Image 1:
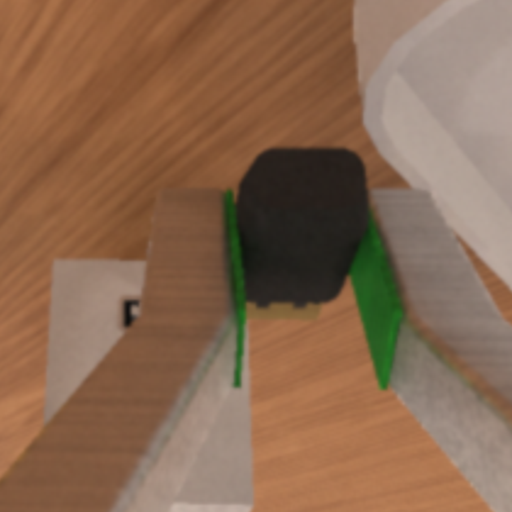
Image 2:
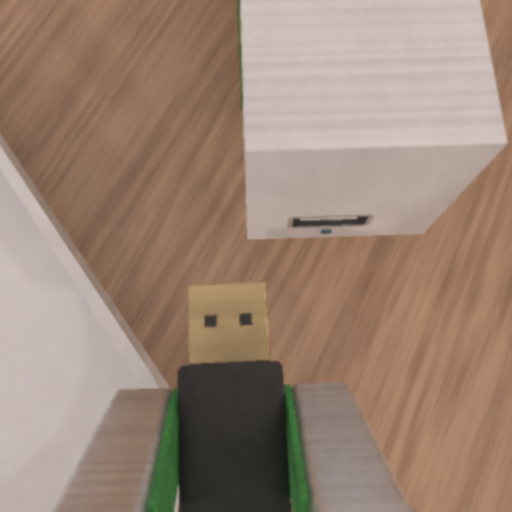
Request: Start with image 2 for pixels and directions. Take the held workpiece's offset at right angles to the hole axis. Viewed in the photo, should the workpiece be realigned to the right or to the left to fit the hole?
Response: Right
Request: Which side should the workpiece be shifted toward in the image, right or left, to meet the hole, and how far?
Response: Right, 17 mm
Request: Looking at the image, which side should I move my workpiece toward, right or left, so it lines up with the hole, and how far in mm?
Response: Right, 17 mm
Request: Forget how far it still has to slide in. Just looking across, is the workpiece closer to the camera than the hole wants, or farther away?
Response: closer
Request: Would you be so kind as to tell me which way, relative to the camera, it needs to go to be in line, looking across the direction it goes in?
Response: Away from the camera
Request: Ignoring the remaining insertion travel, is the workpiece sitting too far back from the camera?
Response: No.
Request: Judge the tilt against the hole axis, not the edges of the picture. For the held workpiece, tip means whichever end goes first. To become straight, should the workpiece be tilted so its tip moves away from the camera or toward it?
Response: It should be tilted so its tip moves away from the camera.
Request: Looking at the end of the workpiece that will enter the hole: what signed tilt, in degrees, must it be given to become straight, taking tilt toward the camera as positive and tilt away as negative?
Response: -2°
